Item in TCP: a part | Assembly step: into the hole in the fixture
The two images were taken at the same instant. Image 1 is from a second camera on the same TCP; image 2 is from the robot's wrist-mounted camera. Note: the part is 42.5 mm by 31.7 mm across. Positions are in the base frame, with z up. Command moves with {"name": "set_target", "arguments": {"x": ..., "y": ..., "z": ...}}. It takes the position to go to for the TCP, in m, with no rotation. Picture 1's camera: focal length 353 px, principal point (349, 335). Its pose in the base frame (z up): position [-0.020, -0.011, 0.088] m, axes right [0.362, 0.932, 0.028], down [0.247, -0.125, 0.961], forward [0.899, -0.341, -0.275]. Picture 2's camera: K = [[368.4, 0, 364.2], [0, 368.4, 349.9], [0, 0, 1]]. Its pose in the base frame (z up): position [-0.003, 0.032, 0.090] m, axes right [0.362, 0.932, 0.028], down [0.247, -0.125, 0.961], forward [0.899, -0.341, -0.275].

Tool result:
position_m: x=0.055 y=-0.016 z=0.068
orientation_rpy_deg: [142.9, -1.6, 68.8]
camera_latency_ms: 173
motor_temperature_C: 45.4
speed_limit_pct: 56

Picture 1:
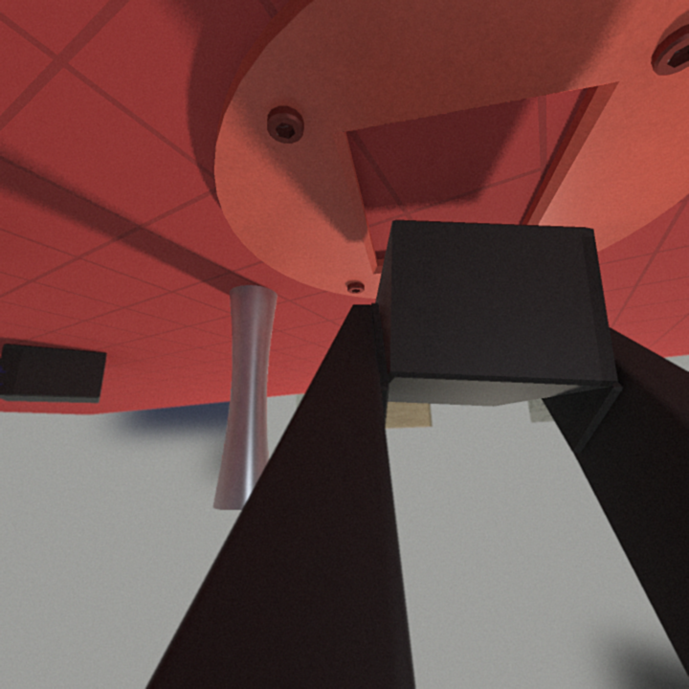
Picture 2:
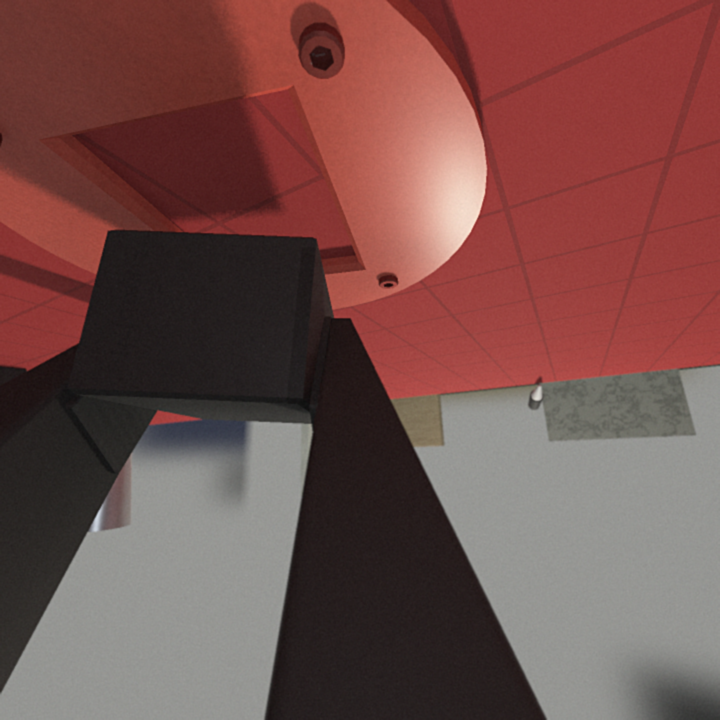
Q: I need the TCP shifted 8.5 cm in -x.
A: {"name": "set_target", "arguments": {"x": -0.030, "y": -0.016, "z": 0.068}}
